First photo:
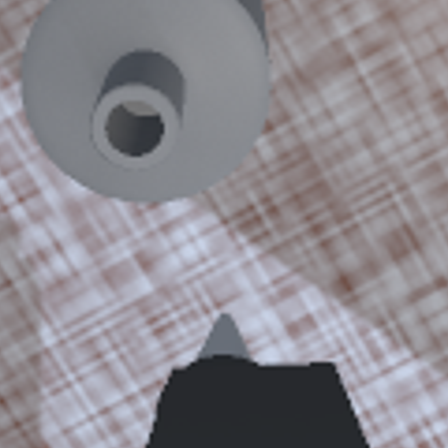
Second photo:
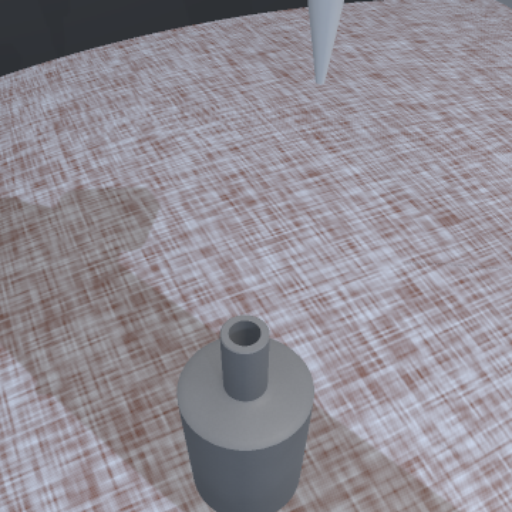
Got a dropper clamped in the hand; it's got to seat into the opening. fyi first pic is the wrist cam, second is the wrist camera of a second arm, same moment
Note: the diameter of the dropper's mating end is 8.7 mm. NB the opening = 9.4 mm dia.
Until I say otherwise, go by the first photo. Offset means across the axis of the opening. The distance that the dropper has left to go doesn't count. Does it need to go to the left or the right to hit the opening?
left
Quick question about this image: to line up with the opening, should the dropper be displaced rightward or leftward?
It should be displaced leftward.
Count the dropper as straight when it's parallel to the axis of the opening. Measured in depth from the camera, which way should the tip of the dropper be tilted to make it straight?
Toward the camera
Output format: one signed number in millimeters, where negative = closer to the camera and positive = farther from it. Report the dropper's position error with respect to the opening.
-3.3
